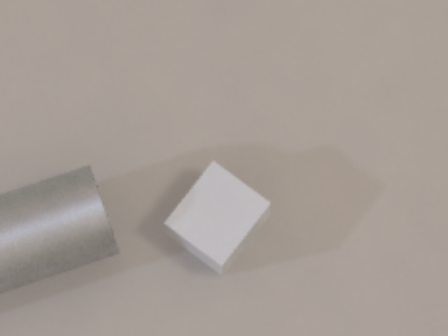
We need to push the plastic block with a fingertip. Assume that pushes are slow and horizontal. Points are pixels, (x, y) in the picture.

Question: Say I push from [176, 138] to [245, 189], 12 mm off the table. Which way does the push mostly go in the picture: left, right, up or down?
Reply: right

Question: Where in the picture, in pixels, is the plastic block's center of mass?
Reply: [218, 218]

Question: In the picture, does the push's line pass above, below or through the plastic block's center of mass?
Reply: Above it

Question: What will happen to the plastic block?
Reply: It slides, and turns clockwise by about 50° (seen from above).
